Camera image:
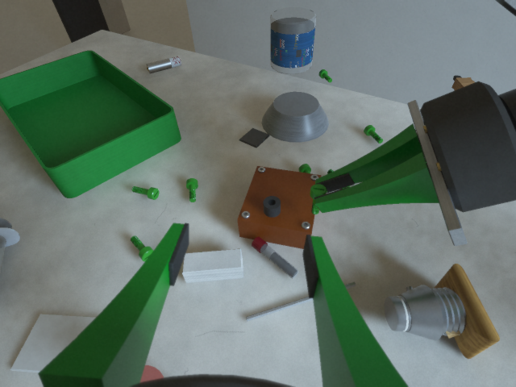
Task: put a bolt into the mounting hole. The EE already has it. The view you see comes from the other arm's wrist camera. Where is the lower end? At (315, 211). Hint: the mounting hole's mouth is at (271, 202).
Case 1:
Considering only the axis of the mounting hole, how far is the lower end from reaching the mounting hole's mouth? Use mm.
0.2 mm
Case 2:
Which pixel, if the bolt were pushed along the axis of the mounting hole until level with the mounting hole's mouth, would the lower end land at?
(315, 212)
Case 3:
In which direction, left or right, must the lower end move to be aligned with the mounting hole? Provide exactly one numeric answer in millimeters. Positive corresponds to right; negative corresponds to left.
-33.7
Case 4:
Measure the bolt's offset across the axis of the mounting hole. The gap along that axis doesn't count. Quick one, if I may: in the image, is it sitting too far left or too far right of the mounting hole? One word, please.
right
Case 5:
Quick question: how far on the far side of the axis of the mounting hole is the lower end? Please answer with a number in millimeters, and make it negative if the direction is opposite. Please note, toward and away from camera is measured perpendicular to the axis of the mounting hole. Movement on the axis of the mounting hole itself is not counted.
-6.4
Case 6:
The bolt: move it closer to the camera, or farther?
Farther
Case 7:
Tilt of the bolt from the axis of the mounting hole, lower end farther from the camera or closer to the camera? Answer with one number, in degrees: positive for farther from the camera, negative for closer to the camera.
-1
